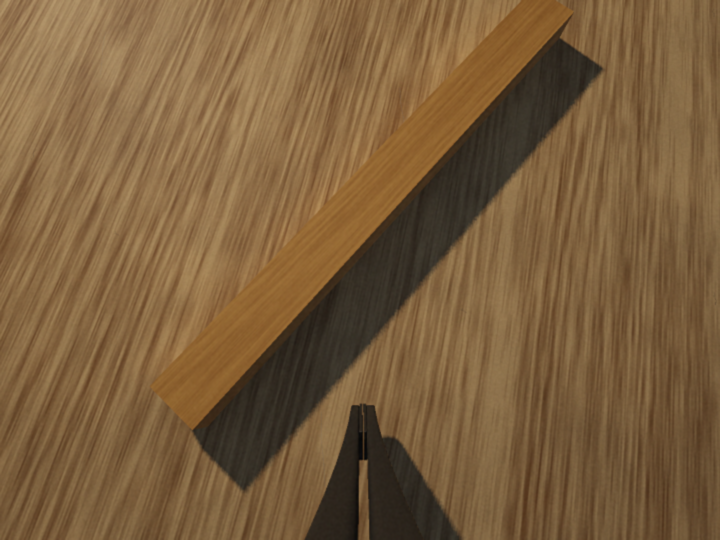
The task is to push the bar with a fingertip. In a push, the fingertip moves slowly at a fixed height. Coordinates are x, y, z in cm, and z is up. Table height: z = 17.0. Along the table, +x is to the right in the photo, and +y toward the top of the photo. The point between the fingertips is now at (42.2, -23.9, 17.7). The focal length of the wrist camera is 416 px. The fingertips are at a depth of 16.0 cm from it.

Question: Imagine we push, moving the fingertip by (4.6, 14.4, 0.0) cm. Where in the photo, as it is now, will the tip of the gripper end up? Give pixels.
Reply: (457, 99)

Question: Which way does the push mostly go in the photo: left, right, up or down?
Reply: up

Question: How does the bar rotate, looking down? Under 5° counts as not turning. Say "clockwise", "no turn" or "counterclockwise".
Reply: counterclockwise

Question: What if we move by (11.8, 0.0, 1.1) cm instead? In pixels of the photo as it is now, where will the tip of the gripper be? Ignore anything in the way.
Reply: (692, 417)
